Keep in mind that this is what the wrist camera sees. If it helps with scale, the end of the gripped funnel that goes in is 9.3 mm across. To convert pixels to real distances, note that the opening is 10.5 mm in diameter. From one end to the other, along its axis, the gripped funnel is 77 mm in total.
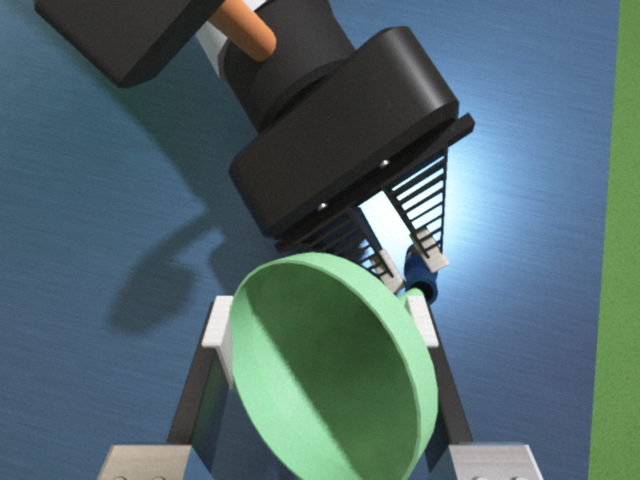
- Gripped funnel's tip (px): (415, 296)
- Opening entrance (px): (421, 292)
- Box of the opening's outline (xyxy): [409, 281, 433, 303]
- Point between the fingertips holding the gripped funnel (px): (319, 319)
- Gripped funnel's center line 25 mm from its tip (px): (390, 314)
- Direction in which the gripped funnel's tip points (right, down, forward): [0.61, -0.15, 0.78]
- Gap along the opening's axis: 3.8 mm
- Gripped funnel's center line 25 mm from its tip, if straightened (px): (415, 320)
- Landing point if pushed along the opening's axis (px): (415, 293)

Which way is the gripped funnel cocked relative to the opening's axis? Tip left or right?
Right

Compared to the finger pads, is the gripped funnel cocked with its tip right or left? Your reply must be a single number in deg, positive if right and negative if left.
38

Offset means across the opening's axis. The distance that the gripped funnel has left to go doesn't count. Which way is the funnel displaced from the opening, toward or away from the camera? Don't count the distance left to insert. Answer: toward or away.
away

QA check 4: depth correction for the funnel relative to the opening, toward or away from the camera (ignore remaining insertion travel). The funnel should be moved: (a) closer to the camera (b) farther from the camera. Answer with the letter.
a

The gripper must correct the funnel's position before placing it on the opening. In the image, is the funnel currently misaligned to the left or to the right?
To the left

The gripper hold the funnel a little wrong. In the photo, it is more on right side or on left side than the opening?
Left side

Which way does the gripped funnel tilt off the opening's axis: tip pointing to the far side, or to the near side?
Far side

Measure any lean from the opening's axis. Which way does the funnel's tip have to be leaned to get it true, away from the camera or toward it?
Toward
